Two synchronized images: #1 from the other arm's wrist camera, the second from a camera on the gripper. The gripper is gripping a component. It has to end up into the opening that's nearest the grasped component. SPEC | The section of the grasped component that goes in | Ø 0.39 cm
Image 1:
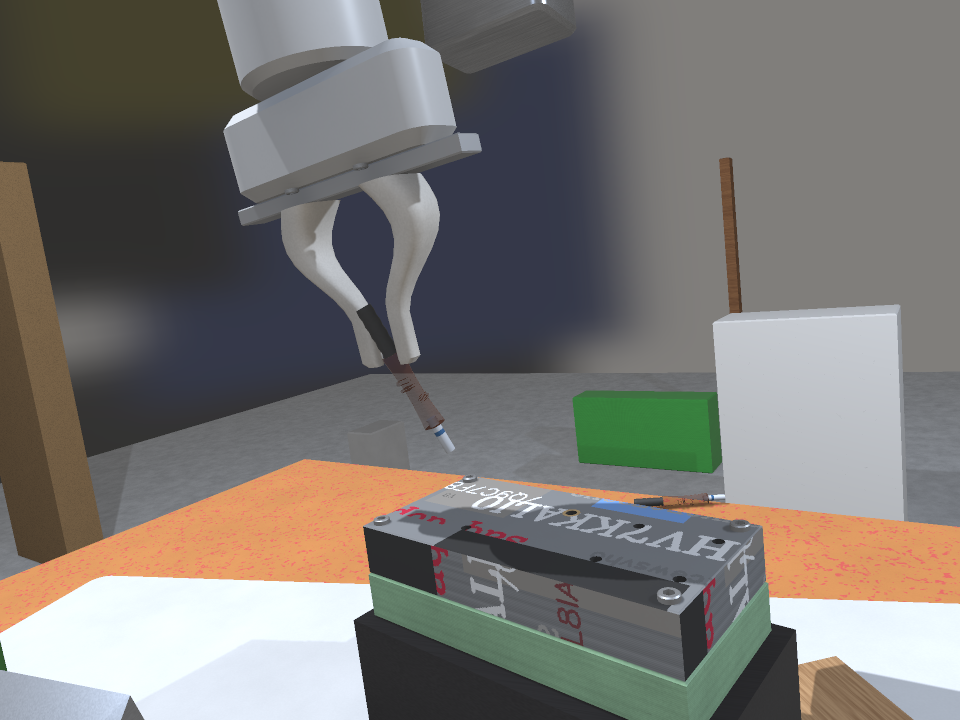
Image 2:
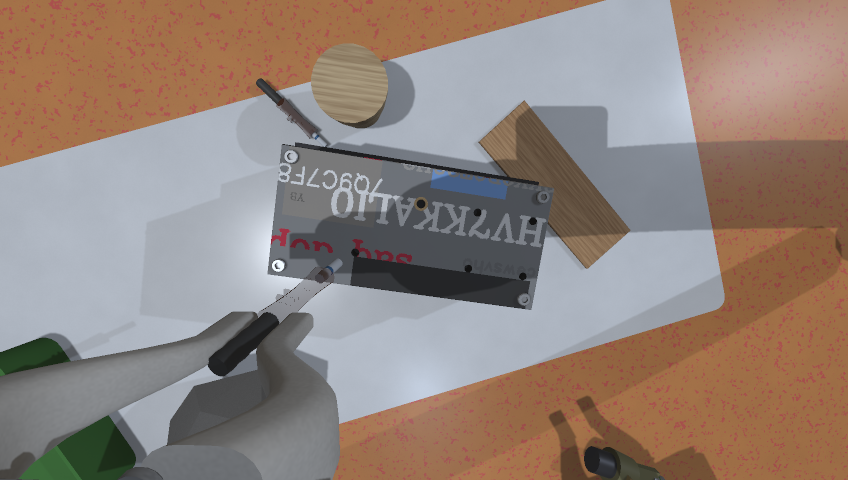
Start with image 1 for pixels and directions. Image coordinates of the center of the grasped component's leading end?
(450,450)
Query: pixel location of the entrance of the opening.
(466,527)
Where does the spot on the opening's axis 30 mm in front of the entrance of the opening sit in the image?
(456,451)
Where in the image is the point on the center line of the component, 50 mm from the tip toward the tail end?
(381,337)
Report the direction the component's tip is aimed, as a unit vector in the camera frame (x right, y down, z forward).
[0.50, 0.85, 0.17]
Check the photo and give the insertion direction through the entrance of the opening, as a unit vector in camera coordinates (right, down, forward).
[0.12, 0.98, 0.14]
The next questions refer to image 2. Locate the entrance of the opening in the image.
(355,252)
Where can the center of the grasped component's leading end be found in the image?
(338,262)
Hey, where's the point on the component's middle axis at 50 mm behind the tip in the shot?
(252,336)
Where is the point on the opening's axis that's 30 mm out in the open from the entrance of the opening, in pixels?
(344,262)
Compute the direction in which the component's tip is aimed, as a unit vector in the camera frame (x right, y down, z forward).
[0.25, -0.35, 0.90]
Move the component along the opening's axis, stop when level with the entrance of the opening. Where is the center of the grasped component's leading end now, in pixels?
(350,252)
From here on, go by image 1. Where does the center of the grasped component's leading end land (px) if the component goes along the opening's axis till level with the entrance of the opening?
(460,526)
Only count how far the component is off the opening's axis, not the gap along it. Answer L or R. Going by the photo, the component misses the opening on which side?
L
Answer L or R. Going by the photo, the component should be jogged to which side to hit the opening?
R
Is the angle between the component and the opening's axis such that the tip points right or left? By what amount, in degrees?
Right, 23.3°
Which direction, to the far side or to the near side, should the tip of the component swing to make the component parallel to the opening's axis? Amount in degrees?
Near side, 1.3°
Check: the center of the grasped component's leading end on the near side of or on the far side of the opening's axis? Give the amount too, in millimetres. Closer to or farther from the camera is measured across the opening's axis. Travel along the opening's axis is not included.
Far side, 1.6 mm
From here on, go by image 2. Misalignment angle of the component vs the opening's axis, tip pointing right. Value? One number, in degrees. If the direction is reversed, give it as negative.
17.6
